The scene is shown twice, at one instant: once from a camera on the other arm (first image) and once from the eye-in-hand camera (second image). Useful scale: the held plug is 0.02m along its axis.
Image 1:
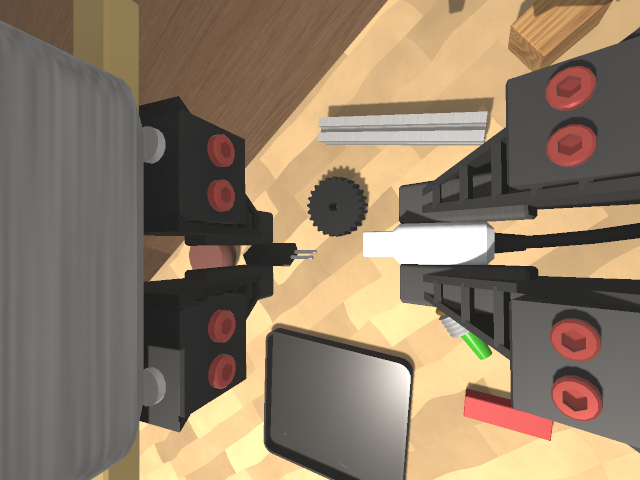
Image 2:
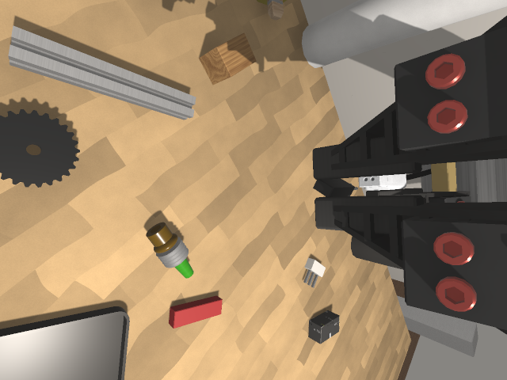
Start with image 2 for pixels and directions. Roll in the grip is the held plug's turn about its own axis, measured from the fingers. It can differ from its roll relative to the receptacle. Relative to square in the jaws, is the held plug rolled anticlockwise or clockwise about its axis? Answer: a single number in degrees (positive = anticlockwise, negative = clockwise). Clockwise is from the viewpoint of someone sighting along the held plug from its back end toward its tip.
-32
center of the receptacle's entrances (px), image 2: [369, 179]
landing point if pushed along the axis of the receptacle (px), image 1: [367, 254]
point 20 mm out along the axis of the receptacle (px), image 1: [294, 244]
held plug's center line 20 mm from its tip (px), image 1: [250, 254]
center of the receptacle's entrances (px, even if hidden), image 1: [367, 244]
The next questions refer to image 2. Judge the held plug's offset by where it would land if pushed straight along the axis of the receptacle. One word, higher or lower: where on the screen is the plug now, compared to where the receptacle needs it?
lower
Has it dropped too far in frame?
Yes
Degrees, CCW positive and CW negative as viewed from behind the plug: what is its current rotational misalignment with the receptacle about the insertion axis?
-32°
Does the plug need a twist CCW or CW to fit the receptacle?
It needs a 32° twist CCW.
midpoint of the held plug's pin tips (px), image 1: [314, 254]
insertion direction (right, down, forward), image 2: [0.71, -0.03, 0.70]
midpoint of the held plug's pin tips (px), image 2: [353, 186]
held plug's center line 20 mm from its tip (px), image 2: [323, 187]
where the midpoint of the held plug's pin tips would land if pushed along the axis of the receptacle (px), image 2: [370, 185]
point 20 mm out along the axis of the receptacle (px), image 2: [344, 179]
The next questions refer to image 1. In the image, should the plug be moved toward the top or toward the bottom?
Top
